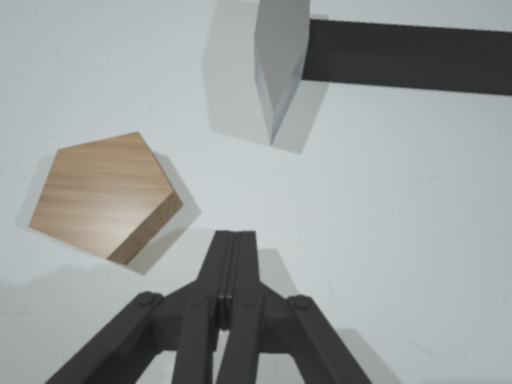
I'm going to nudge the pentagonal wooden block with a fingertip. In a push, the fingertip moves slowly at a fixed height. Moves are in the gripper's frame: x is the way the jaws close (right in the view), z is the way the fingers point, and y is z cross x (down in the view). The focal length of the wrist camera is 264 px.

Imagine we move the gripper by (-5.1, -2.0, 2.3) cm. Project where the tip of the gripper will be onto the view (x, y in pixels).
(134, 180)

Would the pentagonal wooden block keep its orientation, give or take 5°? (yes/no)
no
